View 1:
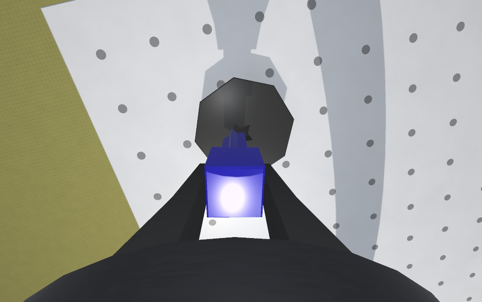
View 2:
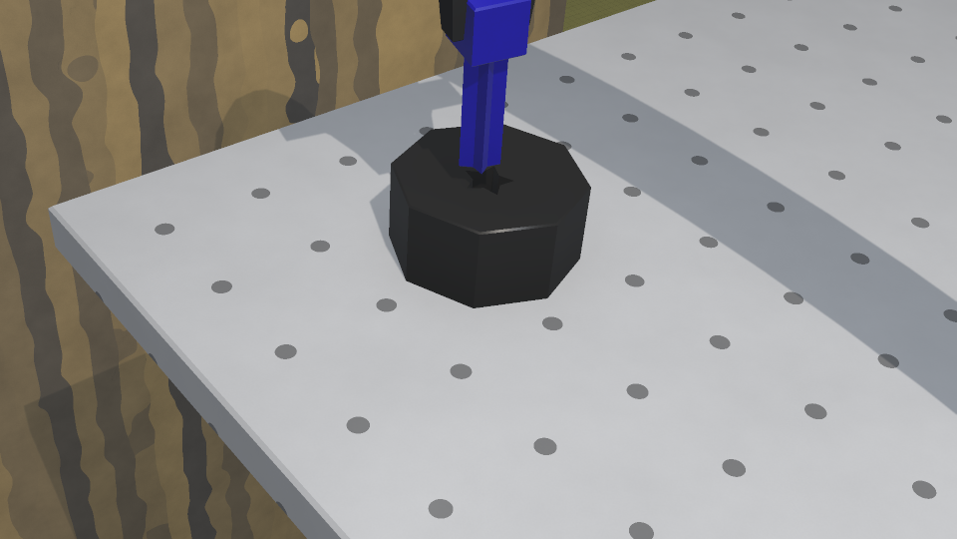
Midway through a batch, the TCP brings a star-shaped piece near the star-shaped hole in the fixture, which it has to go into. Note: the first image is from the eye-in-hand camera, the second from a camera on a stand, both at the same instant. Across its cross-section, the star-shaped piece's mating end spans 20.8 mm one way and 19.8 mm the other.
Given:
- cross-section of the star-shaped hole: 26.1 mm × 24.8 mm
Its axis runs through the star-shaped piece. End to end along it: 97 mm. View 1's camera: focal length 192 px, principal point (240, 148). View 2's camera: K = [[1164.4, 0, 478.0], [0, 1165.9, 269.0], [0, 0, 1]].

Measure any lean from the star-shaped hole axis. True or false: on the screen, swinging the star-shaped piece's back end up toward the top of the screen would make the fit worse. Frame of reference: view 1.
False
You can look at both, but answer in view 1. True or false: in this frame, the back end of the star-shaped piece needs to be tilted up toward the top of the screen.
True
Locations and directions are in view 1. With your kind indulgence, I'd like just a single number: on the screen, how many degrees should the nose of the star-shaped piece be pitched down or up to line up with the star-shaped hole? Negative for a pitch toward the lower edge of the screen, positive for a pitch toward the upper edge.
-3°
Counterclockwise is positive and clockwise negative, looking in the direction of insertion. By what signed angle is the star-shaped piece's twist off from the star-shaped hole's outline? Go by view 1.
-13°
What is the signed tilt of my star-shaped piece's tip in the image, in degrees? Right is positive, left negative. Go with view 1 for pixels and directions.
3°
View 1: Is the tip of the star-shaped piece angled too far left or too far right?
Too far right
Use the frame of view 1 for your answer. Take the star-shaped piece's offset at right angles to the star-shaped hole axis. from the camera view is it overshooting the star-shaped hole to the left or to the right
to the left
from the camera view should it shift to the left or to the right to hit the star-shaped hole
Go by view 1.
to the right
